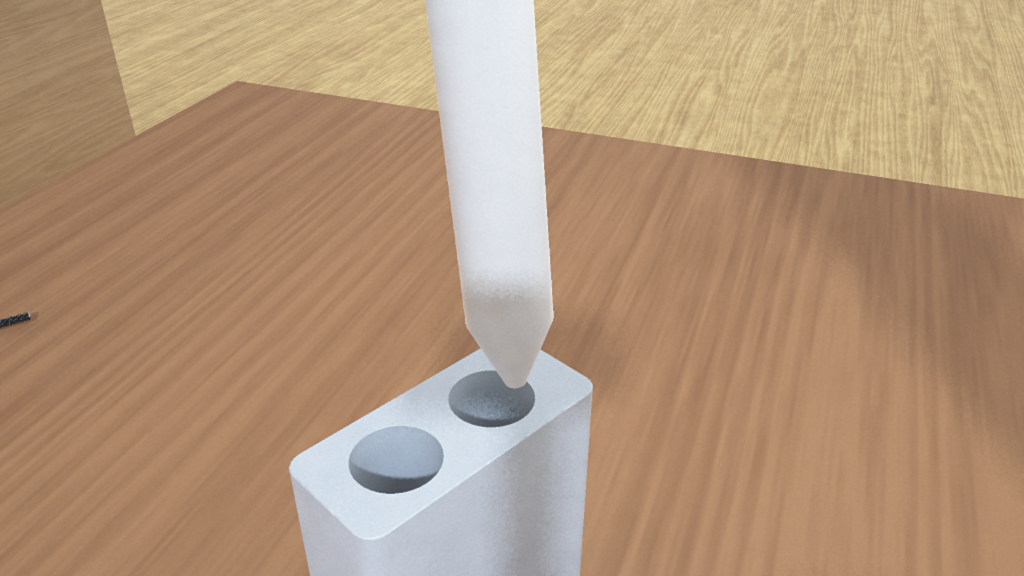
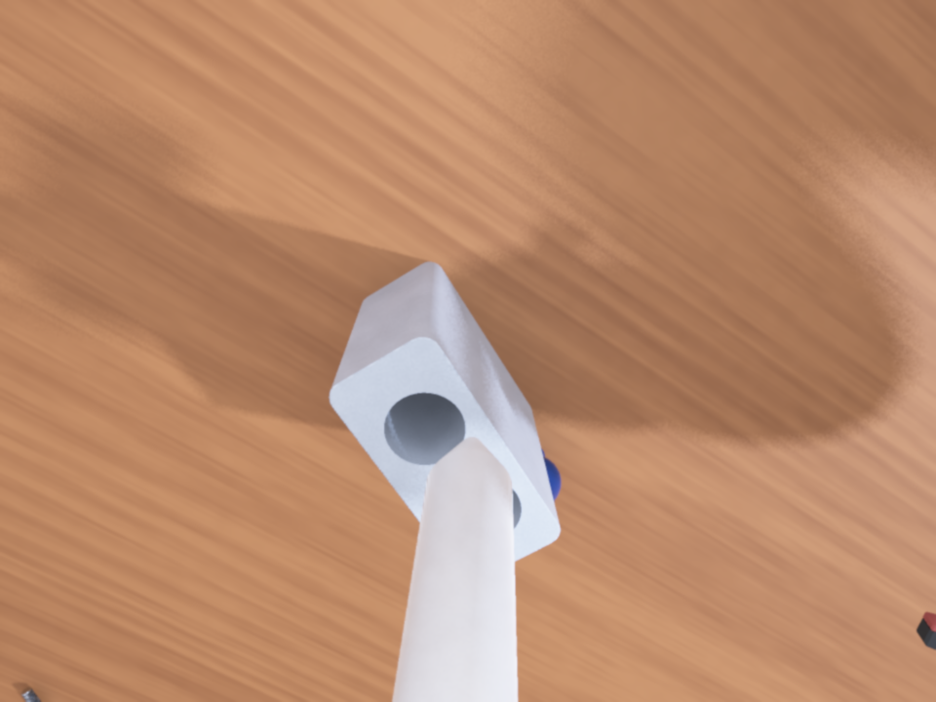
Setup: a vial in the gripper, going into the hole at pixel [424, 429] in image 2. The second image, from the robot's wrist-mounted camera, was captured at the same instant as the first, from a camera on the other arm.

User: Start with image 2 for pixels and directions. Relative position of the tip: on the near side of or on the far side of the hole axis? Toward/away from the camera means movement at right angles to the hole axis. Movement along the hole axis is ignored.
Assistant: near side
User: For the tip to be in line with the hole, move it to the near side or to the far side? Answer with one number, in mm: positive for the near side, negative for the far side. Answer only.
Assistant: -4
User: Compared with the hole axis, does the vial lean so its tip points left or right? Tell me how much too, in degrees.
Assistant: right, 4°
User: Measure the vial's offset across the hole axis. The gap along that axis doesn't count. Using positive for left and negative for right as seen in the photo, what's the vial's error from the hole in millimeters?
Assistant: -14 mm
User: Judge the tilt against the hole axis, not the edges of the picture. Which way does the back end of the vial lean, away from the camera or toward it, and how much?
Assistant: Away from the camera, 4 degrees.
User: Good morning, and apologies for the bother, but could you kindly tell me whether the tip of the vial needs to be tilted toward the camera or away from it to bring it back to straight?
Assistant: Away
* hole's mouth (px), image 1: [491, 397]
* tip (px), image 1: [515, 381]
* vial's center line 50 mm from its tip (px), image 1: [499, 207]
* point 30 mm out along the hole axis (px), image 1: [490, 310]
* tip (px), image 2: [472, 445]
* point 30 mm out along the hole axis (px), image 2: [421, 483]
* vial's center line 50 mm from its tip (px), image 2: [463, 571]
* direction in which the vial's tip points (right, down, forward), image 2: [0.04, -0.43, 0.90]
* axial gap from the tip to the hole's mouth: 16 mm
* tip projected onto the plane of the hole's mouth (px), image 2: [470, 418]
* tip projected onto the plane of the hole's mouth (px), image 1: [515, 428]
